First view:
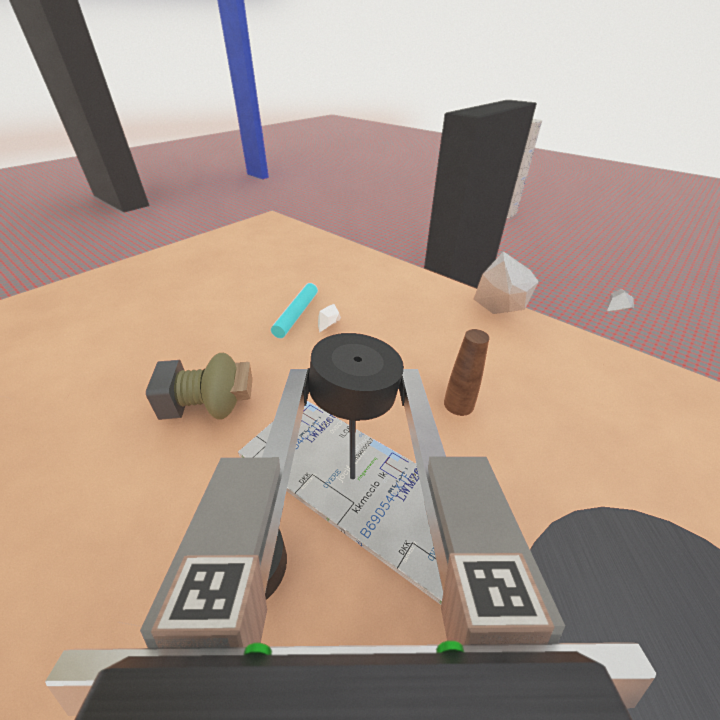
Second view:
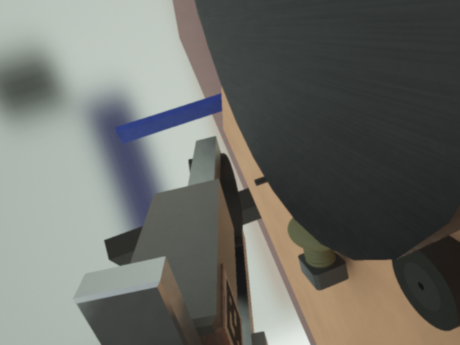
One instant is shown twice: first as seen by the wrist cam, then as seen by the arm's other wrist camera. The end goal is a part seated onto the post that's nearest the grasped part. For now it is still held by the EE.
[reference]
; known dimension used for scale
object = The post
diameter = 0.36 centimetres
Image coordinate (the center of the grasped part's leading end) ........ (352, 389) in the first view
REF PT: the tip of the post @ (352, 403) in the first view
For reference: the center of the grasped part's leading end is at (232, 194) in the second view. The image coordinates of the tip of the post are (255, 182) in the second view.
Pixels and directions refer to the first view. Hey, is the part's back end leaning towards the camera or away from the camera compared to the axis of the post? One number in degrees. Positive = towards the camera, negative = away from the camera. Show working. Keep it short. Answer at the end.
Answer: If it were straight, the part would be seen about 45° from end-on
It's seen about 48° from end-on
Its back end leans 48 - 45 = 3° away from the camera, so its leading end points towards the camera
=> -3
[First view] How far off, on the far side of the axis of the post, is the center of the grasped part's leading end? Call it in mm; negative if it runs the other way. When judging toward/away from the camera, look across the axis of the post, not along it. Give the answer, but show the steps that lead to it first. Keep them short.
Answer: The first view: leading end at (352, 389), post at (352, 403)
The second view: leading end at (232, 194), post at (255, 182)
Let g be the gap along the axis, d the offset away from the first view's camera, and s the offset to the right in the first view
s ≈ 0.0 mm
In the first view it looks 7.1 mm out along the axis: 0.67 g + 0.74 d = 7.1
In the second view it looks 13.0 mm out along the axis: 0.98 g + 0.17 d - 0.09 s = 13.0
Solving: g = 13.8 mm, d = -2.9 mm
=> -2.9
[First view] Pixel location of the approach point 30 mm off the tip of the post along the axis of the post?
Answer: (352, 360)
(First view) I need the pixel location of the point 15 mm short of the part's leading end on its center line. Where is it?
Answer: (356, 365)
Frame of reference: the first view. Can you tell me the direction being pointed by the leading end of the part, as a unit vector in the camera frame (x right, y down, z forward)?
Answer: [-0.15, 0.79, 0.60]
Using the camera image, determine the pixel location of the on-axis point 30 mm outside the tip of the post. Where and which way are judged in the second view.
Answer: (201, 202)
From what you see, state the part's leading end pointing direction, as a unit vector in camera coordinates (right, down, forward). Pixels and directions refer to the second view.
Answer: [0.97, -0.19, 0.13]
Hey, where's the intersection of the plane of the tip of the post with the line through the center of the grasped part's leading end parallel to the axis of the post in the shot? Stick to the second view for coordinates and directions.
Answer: (257, 185)
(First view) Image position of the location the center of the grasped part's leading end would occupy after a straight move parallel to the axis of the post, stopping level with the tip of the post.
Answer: (352, 408)
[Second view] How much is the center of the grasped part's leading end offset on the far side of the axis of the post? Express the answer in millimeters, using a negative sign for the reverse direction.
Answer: -2.7
